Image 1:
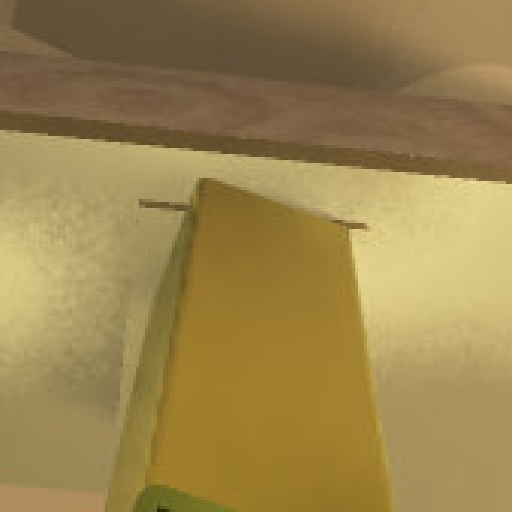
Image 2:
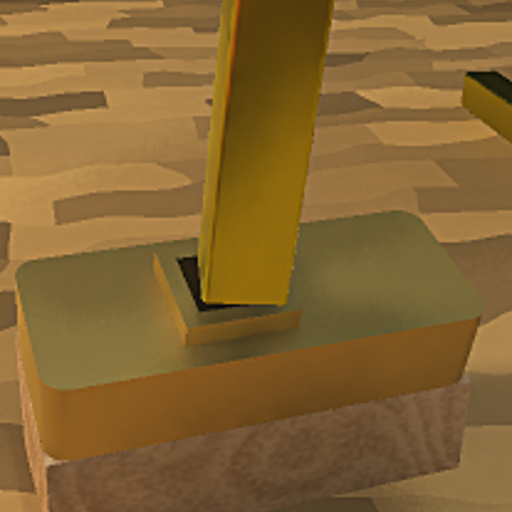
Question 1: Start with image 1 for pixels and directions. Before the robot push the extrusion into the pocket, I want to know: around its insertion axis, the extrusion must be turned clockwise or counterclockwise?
Counterclockwise
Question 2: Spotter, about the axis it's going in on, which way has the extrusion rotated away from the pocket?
Clockwise
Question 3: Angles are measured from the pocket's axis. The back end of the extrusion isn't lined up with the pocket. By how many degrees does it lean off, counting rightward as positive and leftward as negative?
-3°
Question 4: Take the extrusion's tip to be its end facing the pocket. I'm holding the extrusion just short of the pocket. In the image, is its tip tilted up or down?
Up
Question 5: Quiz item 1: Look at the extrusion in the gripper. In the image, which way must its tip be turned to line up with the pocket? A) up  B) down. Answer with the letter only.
B
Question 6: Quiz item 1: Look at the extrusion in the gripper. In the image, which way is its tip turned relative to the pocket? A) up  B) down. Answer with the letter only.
A
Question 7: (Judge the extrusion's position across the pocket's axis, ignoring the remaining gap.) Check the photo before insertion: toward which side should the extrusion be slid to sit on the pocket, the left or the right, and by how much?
The left, 0.6 mm
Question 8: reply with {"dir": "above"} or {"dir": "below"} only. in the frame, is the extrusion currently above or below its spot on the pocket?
{"dir": "above"}
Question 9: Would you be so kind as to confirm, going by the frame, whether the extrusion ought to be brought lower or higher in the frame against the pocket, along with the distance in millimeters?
Lower, 8.5 mm
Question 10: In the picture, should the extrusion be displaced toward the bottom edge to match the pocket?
Yes
